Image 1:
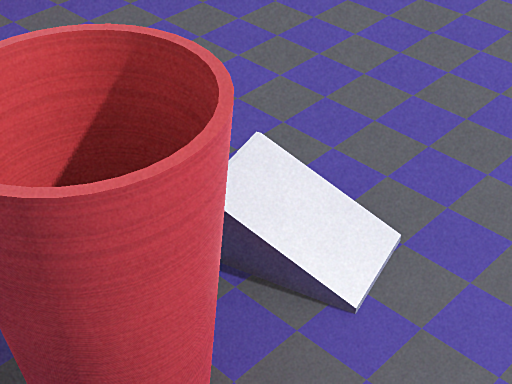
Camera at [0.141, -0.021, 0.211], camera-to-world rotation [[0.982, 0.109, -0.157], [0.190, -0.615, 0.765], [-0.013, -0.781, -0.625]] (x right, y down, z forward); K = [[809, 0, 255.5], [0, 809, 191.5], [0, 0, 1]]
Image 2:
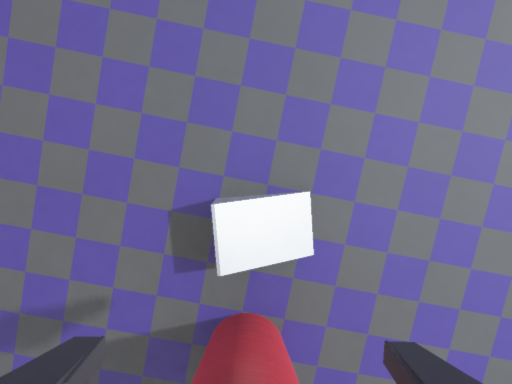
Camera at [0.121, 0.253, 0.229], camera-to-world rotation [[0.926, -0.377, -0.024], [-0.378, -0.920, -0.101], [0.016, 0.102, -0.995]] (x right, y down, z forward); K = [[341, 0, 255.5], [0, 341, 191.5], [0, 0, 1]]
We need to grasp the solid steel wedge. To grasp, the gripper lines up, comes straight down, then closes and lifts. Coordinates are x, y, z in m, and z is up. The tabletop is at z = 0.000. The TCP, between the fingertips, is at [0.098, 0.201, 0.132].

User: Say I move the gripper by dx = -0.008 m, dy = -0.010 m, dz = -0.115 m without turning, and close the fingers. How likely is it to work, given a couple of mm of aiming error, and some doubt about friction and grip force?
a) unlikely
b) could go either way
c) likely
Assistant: a
